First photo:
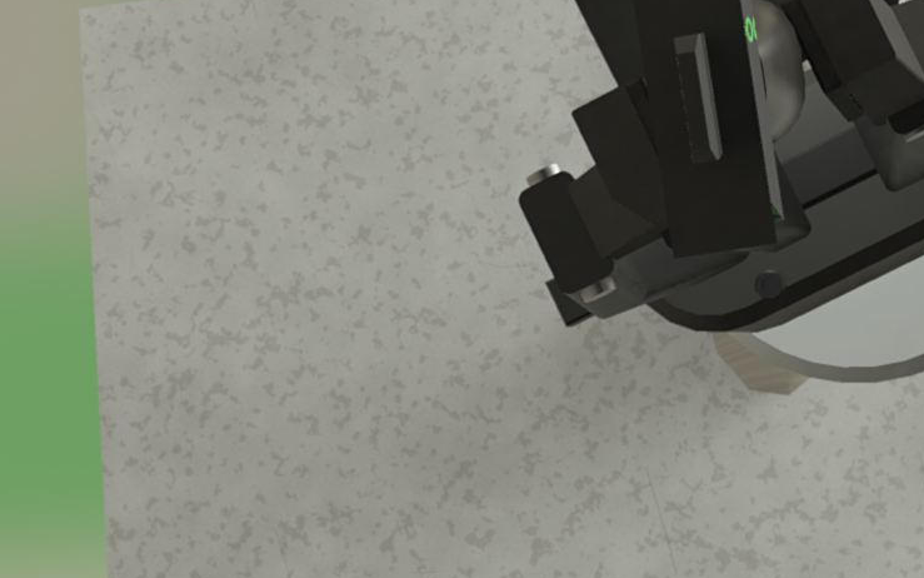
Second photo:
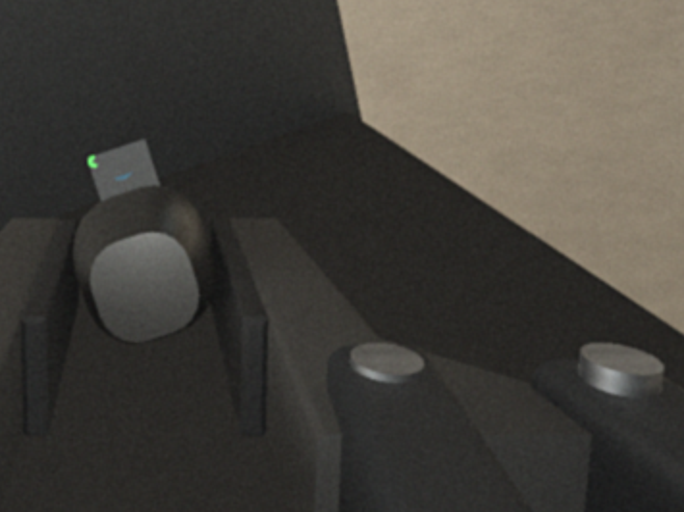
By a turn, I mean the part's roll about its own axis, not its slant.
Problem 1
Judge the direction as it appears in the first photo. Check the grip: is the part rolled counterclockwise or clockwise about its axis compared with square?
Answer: Clockwise
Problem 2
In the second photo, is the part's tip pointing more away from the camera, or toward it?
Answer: Away
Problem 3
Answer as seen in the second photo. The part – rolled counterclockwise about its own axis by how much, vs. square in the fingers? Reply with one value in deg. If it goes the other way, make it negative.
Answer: +18
